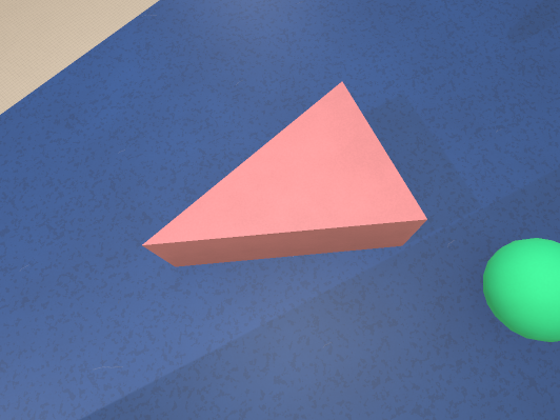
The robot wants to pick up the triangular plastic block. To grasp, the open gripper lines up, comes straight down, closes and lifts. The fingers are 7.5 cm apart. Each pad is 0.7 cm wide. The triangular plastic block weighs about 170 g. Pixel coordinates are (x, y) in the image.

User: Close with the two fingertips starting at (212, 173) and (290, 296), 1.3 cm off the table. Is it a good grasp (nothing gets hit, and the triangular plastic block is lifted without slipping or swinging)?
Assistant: Yes.
